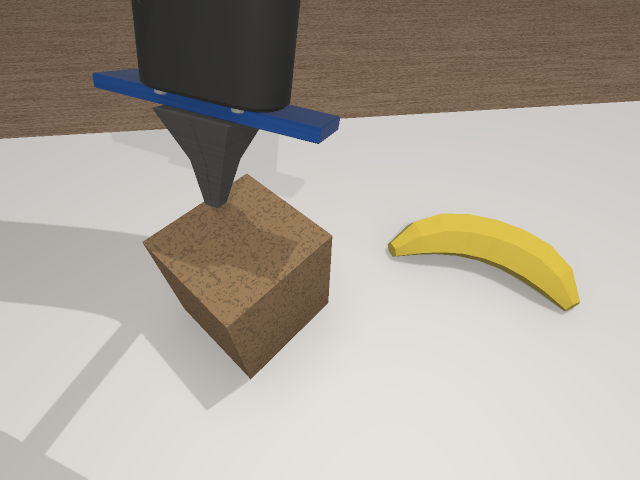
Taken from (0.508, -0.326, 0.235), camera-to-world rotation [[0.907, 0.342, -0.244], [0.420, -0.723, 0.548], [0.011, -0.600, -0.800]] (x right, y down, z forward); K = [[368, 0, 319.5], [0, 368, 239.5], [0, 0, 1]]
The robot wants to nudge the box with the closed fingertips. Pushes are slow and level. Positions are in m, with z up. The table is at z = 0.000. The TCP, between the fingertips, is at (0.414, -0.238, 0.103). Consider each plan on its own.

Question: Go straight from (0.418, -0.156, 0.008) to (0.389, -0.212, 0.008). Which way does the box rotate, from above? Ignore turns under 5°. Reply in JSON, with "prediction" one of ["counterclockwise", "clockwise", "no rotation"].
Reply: {"prediction": "counterclockwise"}

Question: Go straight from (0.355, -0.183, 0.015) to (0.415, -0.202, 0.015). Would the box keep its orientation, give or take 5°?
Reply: No.

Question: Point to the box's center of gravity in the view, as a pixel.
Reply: (248, 277)

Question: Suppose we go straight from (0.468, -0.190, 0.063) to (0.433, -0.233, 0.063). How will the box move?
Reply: It slides, and turns clockwise by about 10° (seen from above).
